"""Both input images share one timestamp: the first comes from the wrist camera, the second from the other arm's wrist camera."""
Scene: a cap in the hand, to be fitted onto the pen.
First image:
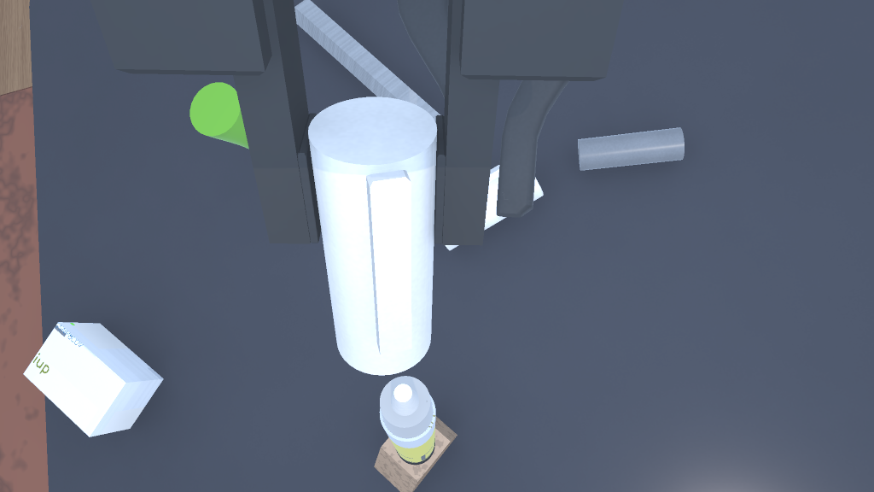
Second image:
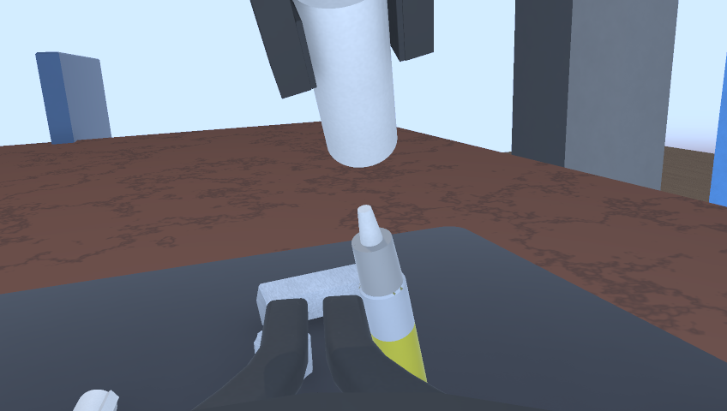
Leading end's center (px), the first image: [384, 337]
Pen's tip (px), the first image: [403, 393]
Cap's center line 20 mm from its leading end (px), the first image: [379, 255]
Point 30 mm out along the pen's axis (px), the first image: [394, 359]
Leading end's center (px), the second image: [361, 140]
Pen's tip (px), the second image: [364, 208]
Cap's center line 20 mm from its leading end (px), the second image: [352, 77]
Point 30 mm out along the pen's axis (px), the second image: [339, 104]
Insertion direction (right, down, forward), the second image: [0.20, 0.83, 0.52]
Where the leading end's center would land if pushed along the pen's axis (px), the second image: [379, 216]
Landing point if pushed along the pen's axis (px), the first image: [391, 365]
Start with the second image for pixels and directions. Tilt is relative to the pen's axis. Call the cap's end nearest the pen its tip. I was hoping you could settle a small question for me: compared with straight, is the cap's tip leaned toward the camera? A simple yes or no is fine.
No
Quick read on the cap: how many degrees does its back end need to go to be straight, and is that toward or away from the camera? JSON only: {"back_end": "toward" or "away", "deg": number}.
{"back_end": "away", "deg": 24}
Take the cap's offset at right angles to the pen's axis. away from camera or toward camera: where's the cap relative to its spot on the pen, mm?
toward camera, 5.5 mm
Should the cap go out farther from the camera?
Yes
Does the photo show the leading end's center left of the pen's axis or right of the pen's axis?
Right
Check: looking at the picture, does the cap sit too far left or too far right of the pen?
Too far right
